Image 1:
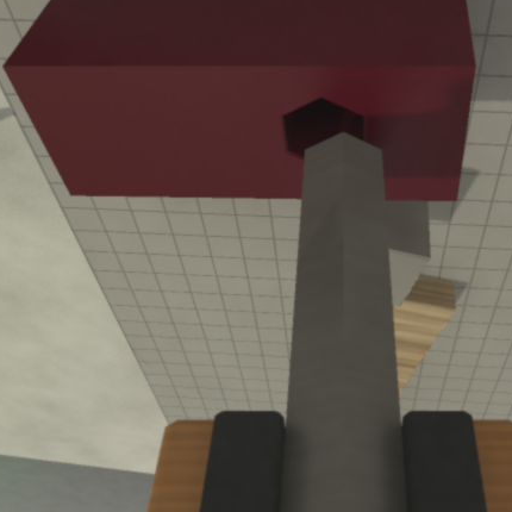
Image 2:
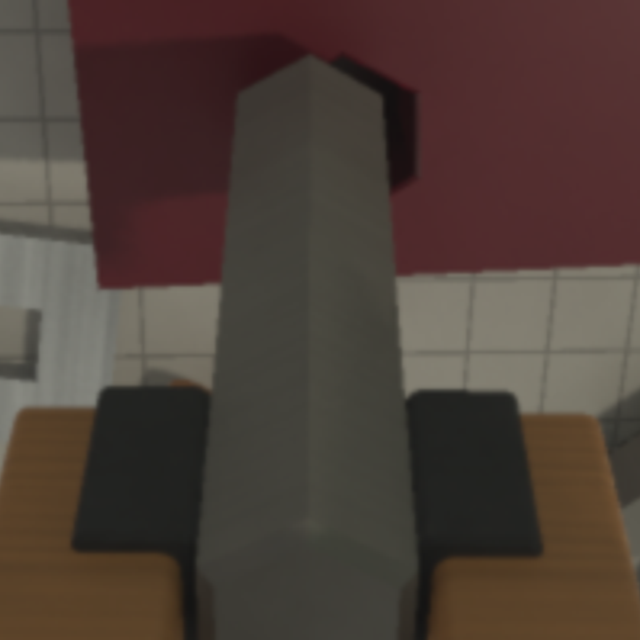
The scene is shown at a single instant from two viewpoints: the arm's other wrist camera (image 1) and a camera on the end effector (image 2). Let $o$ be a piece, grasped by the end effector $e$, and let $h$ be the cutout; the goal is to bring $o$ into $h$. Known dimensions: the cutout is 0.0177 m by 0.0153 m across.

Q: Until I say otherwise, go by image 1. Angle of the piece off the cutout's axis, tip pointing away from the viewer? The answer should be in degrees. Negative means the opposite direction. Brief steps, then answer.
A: If it were straight, the piece would be seen about 44° from end-on
It's seen about 40° from end-on
Its rear end leans 44 - 40 = 4° toward the viewer, so its tip points away from the viewer
So: 4
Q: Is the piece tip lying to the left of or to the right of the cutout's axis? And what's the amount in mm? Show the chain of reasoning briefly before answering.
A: Tip at (343, 162), cutout at (324, 135)
Gap along the axis ≈ 4.4 mm
Pushed straight in, it lands at (344, 147)
Its miss has a component of 21.3 px to the right
Scale that way ≈ 5.08 px/mm
Offset = 21.3 / 5.08 = 4.2 mm
So: 4.2 mm right
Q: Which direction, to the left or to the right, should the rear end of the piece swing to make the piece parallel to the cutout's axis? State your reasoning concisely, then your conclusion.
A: Tip at (343, 162)
50 mm back along its center line: (343, 399)
If it were straight, that would be at (323, 410)
The difference has a component of 18.1 px to the right
At about 7.25 px/mm, that's 18.1 / 7.25 = 2.5 mm
Its rear end leans asin(2.5 / 50) = 3° that way, so its tip points to the left
So: Left
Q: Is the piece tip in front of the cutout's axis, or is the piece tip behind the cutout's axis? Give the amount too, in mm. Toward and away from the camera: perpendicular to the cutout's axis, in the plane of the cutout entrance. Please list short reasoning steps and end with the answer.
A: Image 1: tip at (343, 162), cutout at (324, 135)
Image 2: tip at (309, 128), cutout at (344, 139)
Let g be the gap along the axis, d the offset away from image 1's camera, and s the offset to the right in image 1
s ≈ 4.2 mm
In image 1 it looks 4.8 mm out along the axis: 0.66 g + 0.75 d - 0.02 s = 4.8
In image 2 it looks -1.8 mm out along the axis: 0.36 g - 0.89 d - 0.27 s = -1.8
Solving: g = 4.5 mm, d = 2.6 mm
So: 2.6 mm behind
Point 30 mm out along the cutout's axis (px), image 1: (310, 257)
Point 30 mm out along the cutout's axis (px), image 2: (367, 261)
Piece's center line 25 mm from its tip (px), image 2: (308, 245)
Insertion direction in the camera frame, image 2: [-0.06, -0.56, 0.83]
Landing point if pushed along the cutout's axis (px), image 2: (306, 113)
